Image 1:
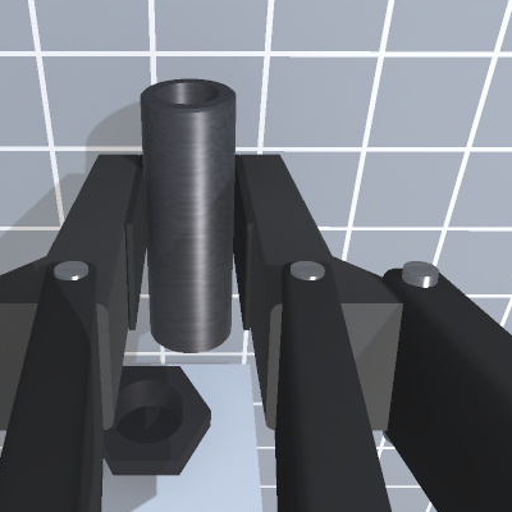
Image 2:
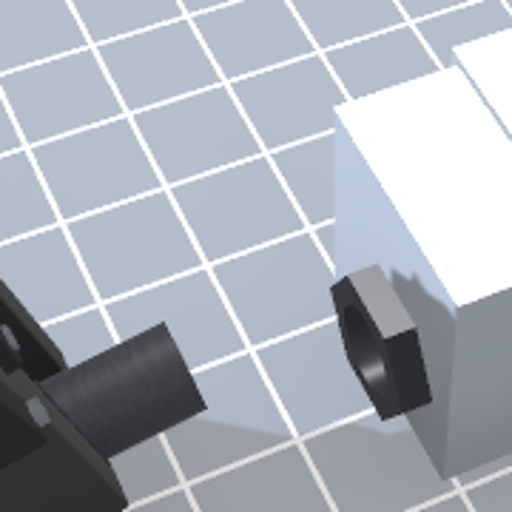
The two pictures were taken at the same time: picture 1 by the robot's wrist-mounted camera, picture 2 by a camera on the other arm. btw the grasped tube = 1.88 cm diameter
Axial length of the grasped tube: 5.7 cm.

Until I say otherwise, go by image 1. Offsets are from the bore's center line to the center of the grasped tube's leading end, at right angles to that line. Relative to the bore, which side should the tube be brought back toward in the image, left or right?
Left
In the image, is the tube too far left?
No
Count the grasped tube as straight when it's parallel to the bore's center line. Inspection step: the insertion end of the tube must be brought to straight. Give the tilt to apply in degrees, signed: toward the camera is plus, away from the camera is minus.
-10°
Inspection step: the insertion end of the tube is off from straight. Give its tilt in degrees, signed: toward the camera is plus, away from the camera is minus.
10°
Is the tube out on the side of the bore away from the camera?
No
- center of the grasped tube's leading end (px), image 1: (190, 326)
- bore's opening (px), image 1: (148, 410)
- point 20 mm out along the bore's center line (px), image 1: (145, 360)
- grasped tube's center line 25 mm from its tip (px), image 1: (189, 233)
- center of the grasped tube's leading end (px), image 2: (185, 365)
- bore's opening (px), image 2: (365, 349)
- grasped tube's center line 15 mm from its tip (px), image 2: (114, 400)
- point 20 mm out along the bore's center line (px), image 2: (270, 386)
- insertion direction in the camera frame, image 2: [0.89, -0.33, 0.31]
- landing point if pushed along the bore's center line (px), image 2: (341, 306)
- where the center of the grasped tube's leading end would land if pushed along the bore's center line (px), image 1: (190, 411)
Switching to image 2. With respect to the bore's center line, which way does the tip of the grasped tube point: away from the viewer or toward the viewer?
toward
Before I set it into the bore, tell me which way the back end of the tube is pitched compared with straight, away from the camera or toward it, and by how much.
Away from the camera by 8°
